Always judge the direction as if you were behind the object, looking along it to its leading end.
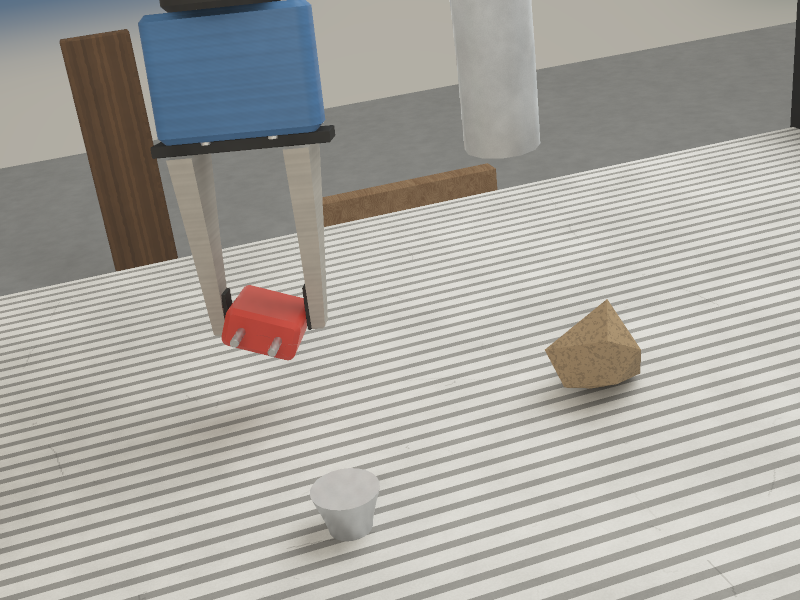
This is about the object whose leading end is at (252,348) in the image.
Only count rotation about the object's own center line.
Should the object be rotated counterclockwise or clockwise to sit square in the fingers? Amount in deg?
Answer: Clockwise, 19°
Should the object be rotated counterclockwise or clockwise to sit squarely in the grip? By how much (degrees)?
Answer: Clockwise, 19°
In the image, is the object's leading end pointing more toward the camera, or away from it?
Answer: Toward
